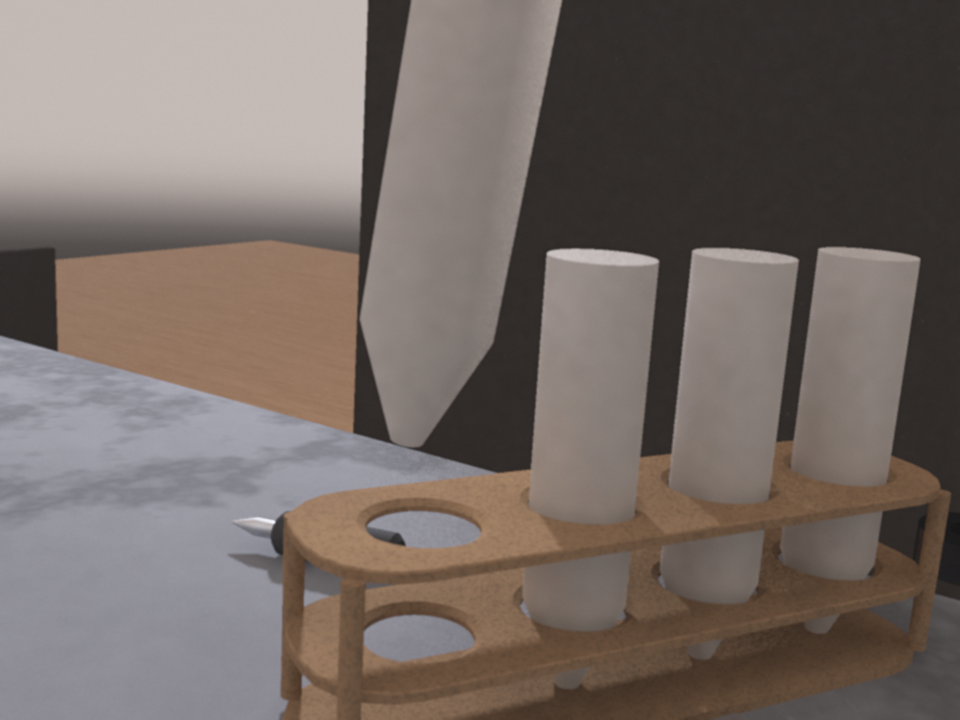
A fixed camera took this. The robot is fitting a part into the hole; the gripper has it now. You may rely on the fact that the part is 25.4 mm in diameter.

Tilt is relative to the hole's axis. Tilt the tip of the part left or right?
Right
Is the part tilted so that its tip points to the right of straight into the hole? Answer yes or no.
no
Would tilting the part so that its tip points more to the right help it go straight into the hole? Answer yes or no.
yes
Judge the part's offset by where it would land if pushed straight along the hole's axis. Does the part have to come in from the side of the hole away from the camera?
No
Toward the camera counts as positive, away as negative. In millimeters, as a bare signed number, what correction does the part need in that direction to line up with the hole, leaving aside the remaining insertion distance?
-25.7
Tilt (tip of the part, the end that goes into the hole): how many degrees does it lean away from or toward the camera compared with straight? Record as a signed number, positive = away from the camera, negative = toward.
4.2°
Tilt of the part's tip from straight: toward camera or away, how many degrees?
Away, 4.2°
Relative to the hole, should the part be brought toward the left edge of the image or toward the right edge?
It should be brought toward the right edge.
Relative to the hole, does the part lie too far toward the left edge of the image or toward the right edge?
It lies too far toward the left edge.
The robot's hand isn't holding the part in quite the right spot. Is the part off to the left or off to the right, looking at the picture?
It's off to the left.
